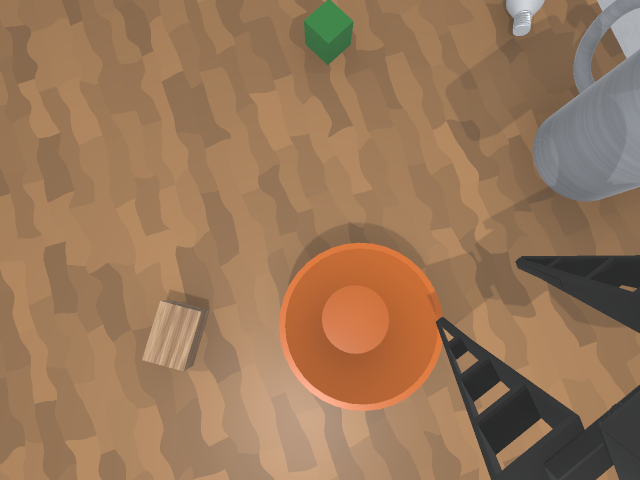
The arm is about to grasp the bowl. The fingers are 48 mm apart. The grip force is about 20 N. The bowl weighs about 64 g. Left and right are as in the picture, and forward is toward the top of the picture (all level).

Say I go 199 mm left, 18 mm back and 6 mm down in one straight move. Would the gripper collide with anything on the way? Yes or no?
No
